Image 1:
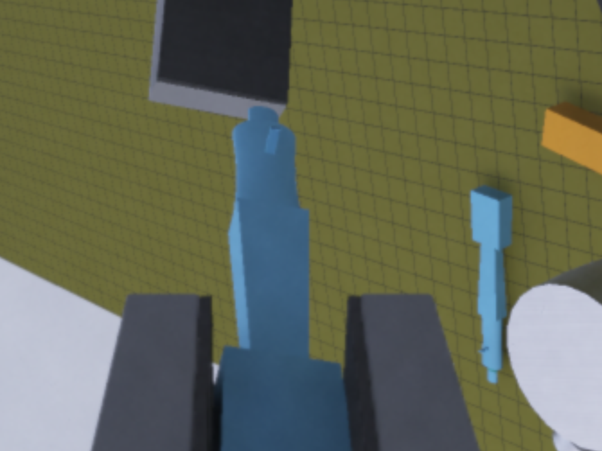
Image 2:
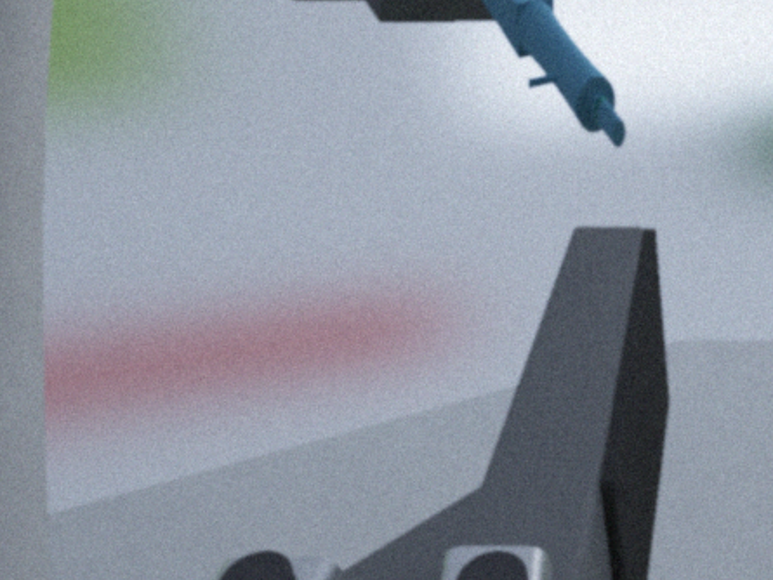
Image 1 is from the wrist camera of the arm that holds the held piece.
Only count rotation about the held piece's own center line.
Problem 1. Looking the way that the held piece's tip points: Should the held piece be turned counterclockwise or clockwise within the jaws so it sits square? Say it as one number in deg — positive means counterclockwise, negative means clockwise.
11.9
